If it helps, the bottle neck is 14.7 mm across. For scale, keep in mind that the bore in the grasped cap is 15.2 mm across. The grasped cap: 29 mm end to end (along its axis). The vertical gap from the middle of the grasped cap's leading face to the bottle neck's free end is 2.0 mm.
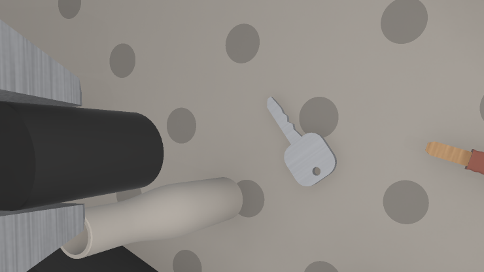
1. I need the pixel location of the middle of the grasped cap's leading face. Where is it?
[133, 150]

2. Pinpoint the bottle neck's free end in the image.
[73, 234]

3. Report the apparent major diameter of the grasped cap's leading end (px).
76

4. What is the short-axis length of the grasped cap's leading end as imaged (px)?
59

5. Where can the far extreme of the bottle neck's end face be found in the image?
[55, 236]

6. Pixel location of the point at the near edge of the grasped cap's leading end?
[163, 144]

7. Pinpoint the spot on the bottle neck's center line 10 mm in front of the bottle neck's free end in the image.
[35, 243]

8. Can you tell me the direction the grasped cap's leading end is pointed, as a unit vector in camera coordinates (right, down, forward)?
[0.31, -0.09, 0.95]

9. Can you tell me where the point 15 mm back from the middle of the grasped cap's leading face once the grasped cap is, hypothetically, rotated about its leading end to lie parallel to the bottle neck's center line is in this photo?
[76, 150]

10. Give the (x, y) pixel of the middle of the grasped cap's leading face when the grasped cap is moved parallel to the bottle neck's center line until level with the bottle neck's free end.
[140, 150]

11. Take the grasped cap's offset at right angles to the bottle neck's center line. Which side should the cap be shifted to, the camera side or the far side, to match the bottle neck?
The far side, 29 mm.

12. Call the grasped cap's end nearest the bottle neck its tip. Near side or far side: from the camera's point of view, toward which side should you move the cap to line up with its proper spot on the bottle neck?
Far side

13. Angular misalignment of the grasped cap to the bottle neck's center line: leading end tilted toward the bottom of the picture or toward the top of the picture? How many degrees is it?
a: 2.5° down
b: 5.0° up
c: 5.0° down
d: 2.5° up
d

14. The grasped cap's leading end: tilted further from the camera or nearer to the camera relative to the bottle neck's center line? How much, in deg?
0.3° nearer
